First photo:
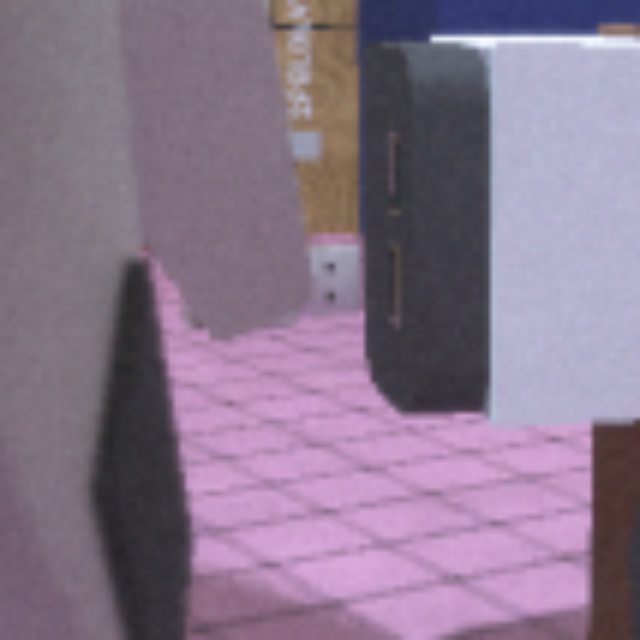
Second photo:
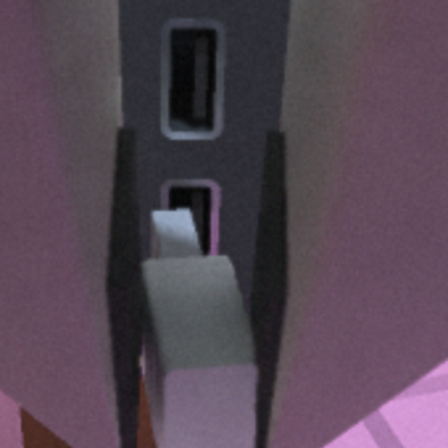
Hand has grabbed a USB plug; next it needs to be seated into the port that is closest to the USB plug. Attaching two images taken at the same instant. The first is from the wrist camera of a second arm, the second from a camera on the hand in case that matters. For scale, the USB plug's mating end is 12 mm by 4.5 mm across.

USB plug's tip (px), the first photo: (355, 278)
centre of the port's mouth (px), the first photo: (395, 284)
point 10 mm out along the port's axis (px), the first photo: (340, 287)
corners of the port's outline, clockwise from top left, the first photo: (392, 247), (398, 251), (399, 322), (392, 317)
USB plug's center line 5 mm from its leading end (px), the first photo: (329, 280)
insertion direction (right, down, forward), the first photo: [0.98, -0.08, 0.18]
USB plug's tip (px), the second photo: (170, 253)
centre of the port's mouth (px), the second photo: (189, 231)
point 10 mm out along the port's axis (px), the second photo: (187, 276)
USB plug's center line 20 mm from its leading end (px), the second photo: (194, 354)
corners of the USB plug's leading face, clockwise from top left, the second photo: (151, 210), (189, 208), (188, 294), (151, 296)
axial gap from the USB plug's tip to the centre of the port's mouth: 6.8 mm
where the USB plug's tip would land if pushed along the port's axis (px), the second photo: (172, 223)
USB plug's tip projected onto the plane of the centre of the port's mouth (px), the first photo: (393, 277)
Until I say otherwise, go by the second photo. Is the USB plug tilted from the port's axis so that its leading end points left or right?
left
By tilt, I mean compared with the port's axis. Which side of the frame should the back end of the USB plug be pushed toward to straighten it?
Left
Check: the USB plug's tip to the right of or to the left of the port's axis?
left
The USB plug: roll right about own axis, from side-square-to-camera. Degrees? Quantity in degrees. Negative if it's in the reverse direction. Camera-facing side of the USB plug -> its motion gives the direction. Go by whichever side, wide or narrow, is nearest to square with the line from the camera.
12
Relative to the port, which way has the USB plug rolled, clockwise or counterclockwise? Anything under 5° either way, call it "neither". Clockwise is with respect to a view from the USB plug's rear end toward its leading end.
neither
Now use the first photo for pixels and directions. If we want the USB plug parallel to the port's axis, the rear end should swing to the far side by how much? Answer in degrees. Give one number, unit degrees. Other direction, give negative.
9
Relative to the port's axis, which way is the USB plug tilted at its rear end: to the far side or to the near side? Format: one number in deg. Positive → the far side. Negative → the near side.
-9
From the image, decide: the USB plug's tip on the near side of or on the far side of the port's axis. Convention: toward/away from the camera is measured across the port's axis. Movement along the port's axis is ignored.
far side
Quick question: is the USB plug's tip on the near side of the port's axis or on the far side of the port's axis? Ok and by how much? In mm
2.0 mm to the far side
